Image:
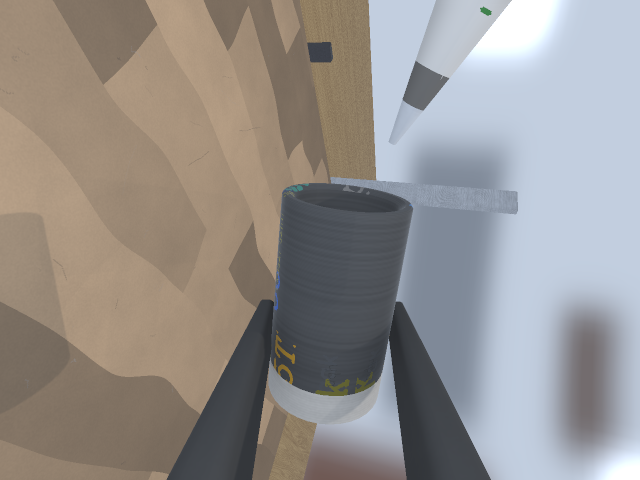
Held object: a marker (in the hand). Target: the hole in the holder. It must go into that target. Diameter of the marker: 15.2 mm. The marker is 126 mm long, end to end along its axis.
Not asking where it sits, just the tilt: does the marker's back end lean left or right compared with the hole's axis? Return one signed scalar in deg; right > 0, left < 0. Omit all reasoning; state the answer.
19

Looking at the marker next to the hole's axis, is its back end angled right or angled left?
right

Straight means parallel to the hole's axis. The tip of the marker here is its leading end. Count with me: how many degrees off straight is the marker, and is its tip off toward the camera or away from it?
13 degrees, away from the camera.

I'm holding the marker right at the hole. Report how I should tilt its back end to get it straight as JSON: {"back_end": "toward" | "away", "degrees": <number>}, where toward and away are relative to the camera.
{"back_end": "away", "degrees": 13}

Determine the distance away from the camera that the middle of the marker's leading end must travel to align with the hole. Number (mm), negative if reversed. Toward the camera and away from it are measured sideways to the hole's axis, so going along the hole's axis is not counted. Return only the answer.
0

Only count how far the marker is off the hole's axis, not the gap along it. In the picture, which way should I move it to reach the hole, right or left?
left

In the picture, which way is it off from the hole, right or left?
right

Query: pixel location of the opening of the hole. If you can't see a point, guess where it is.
(347, 196)

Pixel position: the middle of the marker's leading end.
(392, 143)

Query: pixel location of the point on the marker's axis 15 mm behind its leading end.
(432, 69)

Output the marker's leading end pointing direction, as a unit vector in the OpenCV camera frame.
[-0.39, 0.75, 0.54]

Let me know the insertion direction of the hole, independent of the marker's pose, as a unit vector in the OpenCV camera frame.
[-0.10, 0.94, 0.32]

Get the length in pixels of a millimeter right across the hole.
4.7

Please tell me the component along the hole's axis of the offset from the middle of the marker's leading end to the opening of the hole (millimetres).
12 mm

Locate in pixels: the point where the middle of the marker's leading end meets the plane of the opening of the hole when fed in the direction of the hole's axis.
(382, 201)

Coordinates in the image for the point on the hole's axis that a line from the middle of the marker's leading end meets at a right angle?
(355, 138)
